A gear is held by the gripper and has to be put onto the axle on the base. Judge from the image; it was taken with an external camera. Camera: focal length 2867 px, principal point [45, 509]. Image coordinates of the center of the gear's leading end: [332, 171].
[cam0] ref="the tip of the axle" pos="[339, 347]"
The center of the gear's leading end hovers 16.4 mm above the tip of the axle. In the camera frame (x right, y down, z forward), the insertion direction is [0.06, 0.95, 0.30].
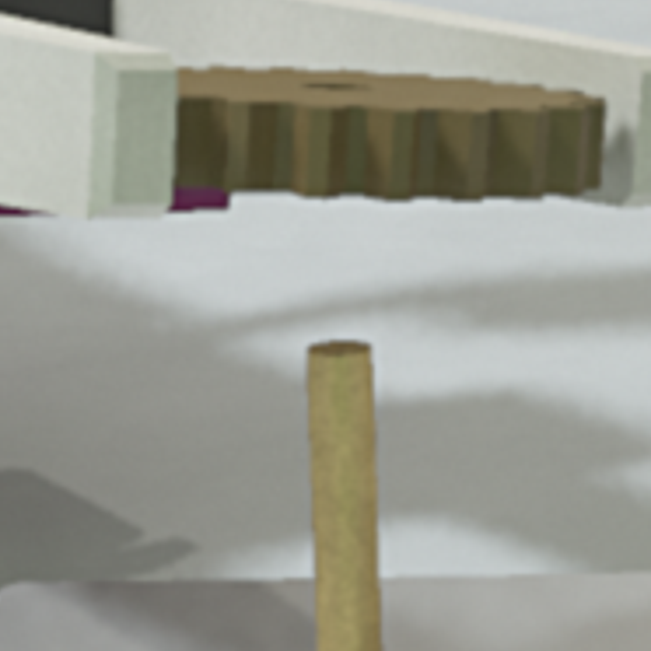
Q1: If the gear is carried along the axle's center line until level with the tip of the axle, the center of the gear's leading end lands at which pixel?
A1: [338, 347]
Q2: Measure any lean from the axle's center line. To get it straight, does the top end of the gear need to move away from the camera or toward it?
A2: Toward
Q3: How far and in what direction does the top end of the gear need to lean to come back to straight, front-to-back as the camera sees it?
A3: 5.1° toward the camera
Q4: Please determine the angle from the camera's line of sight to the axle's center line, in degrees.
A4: 75.6
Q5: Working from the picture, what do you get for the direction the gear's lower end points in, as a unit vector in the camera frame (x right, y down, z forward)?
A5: [-0.04, 0.97, 0.22]
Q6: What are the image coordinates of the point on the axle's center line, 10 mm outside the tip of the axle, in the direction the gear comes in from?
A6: [335, 241]
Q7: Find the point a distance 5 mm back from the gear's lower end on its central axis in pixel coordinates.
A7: [335, 115]
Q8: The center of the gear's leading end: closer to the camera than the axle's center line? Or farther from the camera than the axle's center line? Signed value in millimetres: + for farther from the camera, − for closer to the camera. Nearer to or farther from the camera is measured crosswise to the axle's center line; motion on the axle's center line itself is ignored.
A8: 0.1
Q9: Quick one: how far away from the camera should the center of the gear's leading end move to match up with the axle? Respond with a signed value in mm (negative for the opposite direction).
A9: -0.1
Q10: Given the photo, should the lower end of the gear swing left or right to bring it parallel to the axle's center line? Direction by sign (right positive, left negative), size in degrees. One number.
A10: 5.4
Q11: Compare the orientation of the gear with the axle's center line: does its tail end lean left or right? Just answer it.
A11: Right
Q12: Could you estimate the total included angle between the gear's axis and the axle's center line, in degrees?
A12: 7.5
